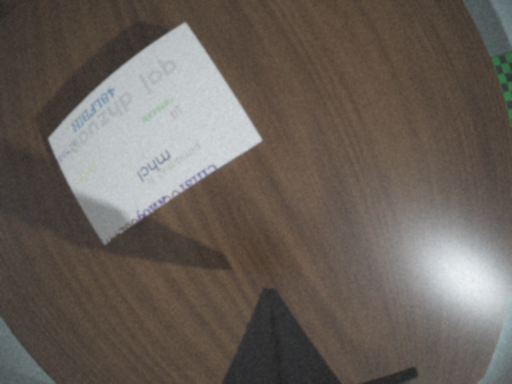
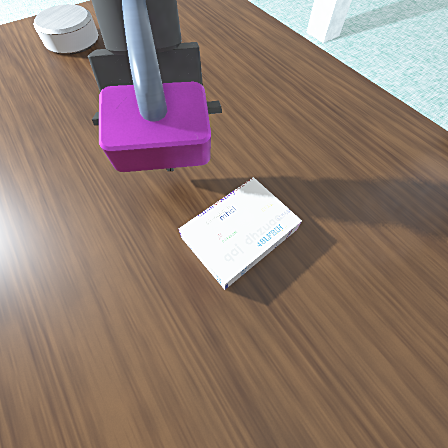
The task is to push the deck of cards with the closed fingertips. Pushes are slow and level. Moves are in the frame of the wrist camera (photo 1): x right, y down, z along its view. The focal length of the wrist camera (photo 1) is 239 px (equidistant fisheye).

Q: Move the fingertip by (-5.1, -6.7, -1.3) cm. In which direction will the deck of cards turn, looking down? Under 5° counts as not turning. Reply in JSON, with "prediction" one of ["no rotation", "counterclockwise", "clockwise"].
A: {"prediction": "no rotation"}

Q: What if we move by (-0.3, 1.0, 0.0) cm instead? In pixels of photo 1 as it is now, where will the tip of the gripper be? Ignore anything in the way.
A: (262, 308)
